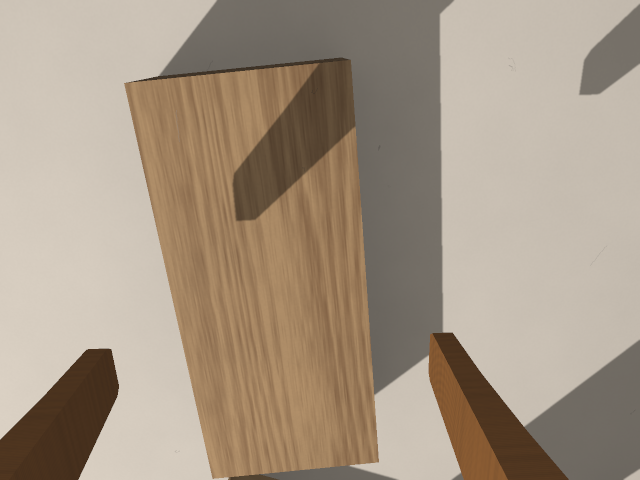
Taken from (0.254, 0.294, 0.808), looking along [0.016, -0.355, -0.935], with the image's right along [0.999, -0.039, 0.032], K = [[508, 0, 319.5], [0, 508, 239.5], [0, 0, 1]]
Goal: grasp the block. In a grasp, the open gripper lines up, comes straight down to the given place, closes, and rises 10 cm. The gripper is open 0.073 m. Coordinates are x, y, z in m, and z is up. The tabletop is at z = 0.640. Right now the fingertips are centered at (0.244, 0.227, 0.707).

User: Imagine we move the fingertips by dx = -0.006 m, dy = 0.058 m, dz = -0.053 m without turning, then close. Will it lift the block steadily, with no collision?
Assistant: Yes
